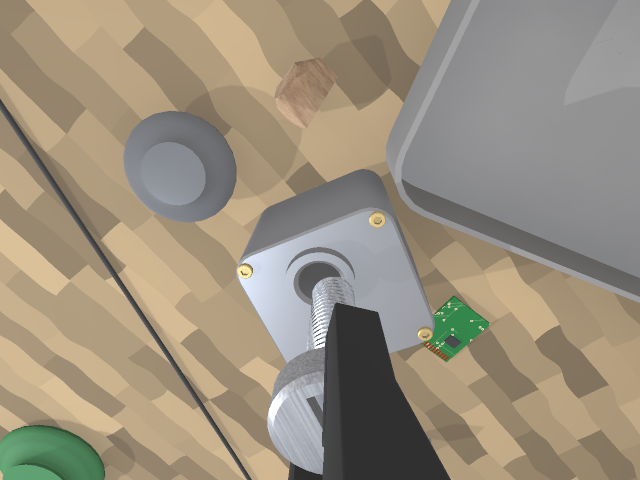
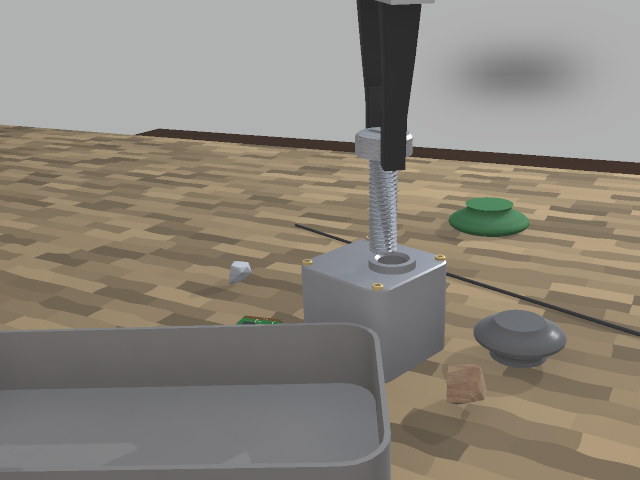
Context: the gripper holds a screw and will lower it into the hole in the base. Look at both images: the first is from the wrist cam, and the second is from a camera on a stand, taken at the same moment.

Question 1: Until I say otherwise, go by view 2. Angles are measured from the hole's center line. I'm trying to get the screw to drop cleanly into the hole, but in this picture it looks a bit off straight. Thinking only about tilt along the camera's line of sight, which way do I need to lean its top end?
Away from the camera
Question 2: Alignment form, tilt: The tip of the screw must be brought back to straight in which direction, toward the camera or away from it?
The tip must be brought back 3° toward the camera.
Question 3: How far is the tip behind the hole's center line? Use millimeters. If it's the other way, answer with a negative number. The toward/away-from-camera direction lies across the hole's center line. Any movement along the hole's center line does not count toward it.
-1.4
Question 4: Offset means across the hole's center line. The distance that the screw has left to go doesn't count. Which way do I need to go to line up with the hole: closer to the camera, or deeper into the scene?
Deeper into the scene.
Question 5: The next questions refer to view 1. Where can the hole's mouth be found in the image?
[319, 284]
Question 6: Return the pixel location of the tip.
[333, 294]
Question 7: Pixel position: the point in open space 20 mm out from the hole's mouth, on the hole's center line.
[317, 313]
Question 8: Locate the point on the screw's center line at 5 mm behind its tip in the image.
[333, 301]
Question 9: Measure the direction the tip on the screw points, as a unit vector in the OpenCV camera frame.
[0.03, -0.35, 0.94]
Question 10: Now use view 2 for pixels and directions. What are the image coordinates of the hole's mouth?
[392, 258]
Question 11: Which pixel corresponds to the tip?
[382, 249]
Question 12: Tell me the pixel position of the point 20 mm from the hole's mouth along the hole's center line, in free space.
[391, 224]
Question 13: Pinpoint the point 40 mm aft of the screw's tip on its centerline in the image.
[383, 181]
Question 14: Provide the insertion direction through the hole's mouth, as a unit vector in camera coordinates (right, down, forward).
[0.04, 0.94, 0.33]
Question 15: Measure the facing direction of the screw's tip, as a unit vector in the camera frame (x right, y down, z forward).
[0.03, 0.92, 0.39]
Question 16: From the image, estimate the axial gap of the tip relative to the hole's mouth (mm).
5.8 mm
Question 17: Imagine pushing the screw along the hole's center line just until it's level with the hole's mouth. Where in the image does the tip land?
[382, 259]
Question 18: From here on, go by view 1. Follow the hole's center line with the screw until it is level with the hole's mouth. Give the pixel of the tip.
[333, 286]
